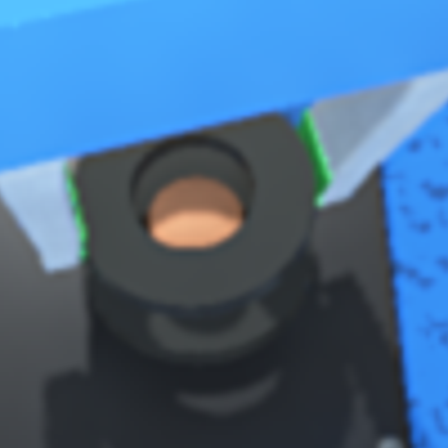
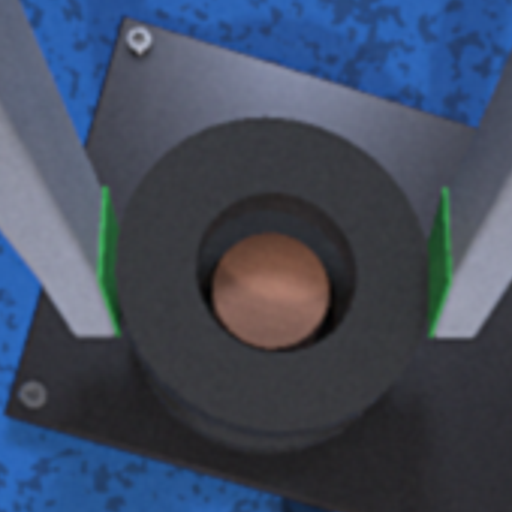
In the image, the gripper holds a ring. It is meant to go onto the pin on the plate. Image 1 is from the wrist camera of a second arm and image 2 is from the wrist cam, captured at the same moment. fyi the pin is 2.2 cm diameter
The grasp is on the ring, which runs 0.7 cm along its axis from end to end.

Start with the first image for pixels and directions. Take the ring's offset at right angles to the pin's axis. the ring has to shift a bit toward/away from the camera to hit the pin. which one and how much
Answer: toward, 1.3 mm

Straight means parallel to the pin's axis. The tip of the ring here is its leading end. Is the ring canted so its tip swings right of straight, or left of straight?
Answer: Right

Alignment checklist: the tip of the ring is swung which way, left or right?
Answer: right

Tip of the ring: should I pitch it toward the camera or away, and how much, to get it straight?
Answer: Toward, 2°
